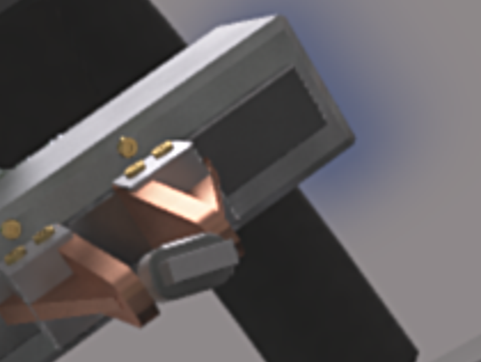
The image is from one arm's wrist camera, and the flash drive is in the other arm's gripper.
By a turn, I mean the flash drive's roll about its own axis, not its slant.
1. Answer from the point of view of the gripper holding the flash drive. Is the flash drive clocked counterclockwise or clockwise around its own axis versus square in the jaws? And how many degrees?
Counterclockwise, 18°
